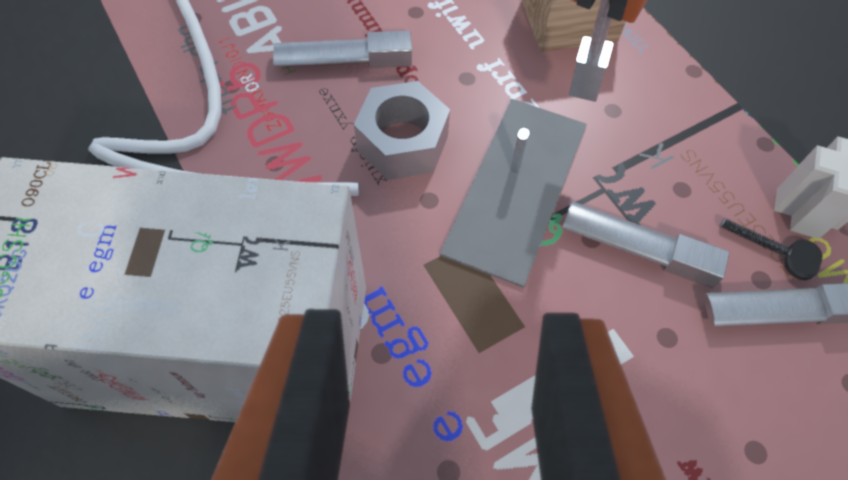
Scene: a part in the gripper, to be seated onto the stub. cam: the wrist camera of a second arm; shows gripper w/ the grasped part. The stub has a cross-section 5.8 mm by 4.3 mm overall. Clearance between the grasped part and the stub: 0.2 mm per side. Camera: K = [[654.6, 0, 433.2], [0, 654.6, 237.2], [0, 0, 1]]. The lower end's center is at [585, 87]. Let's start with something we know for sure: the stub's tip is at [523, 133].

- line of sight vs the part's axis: 41°
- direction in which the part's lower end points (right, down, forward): [0.03, 0.45, 0.89]
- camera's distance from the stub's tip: 29.0 cm
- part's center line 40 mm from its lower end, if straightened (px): [609, 16]
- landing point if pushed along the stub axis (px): [580, 102]
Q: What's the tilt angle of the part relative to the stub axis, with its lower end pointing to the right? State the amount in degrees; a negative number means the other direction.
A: 3
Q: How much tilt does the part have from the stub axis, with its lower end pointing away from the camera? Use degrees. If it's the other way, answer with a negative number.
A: 2
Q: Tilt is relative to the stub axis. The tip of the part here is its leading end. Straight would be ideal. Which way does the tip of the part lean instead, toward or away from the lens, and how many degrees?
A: Away from the lens, 2°
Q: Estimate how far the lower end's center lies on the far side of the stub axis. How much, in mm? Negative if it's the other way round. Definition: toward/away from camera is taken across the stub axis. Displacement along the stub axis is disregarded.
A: 24.8
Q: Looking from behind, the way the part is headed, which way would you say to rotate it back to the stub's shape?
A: Clockwise.
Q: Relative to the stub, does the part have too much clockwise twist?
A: No.
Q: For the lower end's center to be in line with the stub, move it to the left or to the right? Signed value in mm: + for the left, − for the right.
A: 19.8
